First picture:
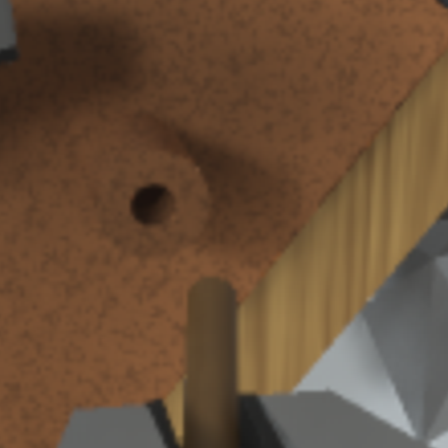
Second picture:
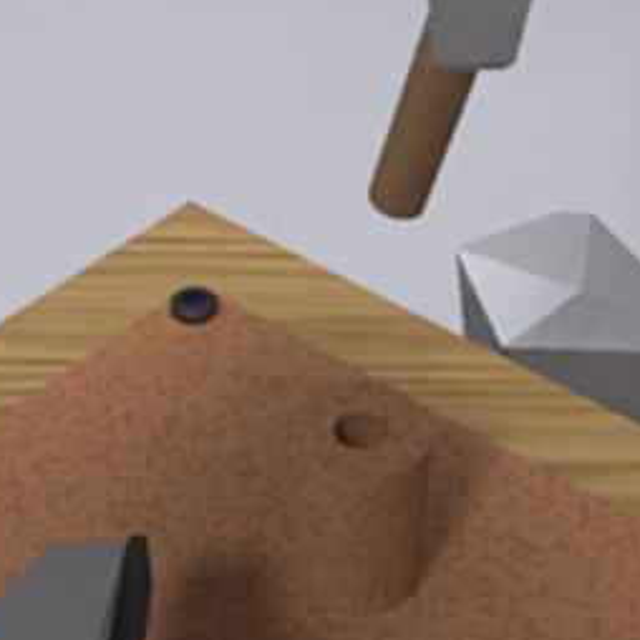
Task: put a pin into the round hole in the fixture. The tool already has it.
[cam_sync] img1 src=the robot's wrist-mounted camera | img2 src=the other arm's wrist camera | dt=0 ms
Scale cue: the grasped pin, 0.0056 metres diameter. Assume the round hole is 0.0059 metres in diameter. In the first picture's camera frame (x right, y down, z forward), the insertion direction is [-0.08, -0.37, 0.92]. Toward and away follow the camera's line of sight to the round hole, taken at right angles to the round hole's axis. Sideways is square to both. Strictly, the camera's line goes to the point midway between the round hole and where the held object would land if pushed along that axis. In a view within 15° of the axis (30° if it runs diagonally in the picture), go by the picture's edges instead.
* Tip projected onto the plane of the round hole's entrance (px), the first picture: (174, 225)
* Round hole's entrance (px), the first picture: (153, 206)
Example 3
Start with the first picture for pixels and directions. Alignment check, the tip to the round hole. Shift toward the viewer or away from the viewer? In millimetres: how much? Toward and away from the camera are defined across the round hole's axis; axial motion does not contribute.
Toward, 3.8 mm
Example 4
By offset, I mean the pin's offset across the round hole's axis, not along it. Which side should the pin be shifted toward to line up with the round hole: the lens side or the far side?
the lens side
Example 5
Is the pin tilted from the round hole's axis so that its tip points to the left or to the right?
Right
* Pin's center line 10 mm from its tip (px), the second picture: (426, 118)
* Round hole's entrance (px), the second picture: (361, 428)
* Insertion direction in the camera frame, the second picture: [-0.02, 0.72, 0.70]
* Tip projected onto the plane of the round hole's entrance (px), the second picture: (388, 410)
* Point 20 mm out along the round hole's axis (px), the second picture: (365, 276)
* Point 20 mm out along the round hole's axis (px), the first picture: (177, 255)
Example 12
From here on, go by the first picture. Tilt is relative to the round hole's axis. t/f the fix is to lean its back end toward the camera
true
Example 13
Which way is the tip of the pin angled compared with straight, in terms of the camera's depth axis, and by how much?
Toward the camera, 7.2°
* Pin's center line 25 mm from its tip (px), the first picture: (210, 437)
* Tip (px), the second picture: (396, 198)
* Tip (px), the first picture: (212, 297)
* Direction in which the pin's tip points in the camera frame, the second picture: [-0.24, 0.56, 0.79]
